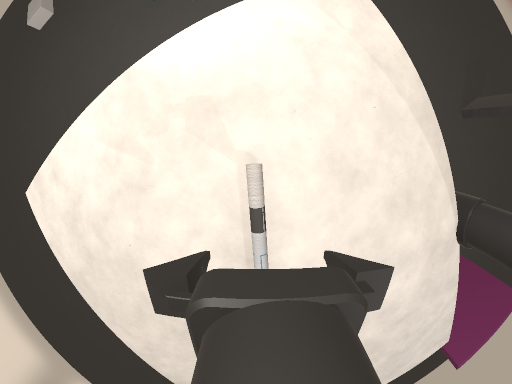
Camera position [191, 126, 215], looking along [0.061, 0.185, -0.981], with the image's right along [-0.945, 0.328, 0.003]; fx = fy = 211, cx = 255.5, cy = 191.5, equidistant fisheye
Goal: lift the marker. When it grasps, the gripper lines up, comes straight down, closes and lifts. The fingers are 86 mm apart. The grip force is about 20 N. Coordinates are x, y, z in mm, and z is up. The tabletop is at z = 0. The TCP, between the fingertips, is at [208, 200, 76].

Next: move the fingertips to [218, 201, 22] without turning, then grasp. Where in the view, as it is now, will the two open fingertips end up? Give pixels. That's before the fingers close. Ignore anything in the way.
[212, 232] and [298, 233]

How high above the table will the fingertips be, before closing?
22 mm

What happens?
The fingers miss it, and close on air.
